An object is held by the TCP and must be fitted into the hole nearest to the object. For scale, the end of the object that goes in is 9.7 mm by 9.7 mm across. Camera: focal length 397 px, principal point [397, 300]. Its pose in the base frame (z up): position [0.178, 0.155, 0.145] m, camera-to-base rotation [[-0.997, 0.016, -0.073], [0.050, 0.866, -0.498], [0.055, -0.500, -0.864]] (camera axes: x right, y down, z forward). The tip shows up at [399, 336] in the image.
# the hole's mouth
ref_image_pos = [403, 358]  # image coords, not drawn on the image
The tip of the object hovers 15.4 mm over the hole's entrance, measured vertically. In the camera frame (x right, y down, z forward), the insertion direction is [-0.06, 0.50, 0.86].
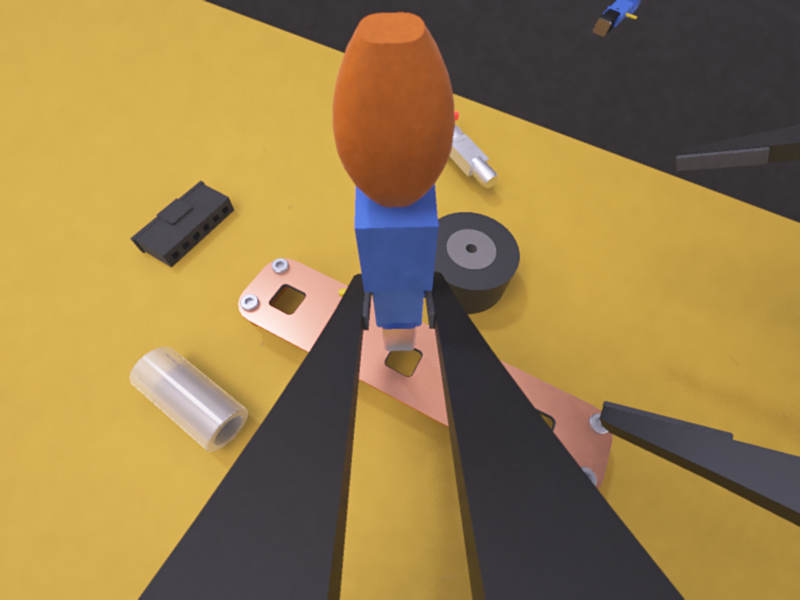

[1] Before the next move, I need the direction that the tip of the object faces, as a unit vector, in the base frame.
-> [-0.07, -0.08, -0.99]

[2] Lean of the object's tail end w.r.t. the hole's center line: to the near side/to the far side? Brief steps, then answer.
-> Tip at [399, 336]
50 mm back along its center line: [397, 250]
If it were straight, that would be at [413, 234]
The difference has a component of 17.7 px to the near side
At about 3.88 px/mm, that's 17.7 / 3.88 = 4.6 mm
Its tail end leans asin(4.6 / 50) = 5° that way, so its tip points to the far side
Answer: Near side

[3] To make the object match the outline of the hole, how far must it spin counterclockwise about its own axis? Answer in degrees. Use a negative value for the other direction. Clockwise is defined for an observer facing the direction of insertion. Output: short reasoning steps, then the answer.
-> Across its tip, its midline runs from [384, 336] to [413, 335]
Matched to the hole, that would run from [386, 329] to [412, 342]
So it's rolled about 29° counterclockwise
Answer: -29

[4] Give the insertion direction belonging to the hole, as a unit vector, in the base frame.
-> [0.00, 0.00, -1.00]

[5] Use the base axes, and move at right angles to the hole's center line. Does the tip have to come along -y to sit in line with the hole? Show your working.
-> Move right ≈ 2.6 mm, along [-0.98, 0.20, 0.00]
Move to the far side ≈ -0.8 mm, along [-0.20, -0.98, 0.00]
y: 2.6 × 0.2 + -0.8 × -0.98 = 1.3 mm
Answer: No

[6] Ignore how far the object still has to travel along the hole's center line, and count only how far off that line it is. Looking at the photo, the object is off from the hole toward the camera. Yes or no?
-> No

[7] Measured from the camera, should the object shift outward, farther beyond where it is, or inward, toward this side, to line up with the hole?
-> Inward

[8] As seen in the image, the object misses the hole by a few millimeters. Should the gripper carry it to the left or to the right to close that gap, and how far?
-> To the right, 2.6 mm

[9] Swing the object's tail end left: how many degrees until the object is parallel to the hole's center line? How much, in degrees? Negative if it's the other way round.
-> -3

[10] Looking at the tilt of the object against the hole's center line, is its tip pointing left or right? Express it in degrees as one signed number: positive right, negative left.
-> 3

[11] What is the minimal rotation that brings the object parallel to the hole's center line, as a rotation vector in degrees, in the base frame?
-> [4, -4, 0]

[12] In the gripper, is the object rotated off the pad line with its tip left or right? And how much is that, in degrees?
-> 0 degrees
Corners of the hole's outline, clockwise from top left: [397, 339], [423, 352], [410, 377], [383, 363]
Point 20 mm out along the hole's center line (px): [408, 333]
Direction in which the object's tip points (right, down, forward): [0.01, 0.43, 0.90]
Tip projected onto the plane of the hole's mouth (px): [396, 354]
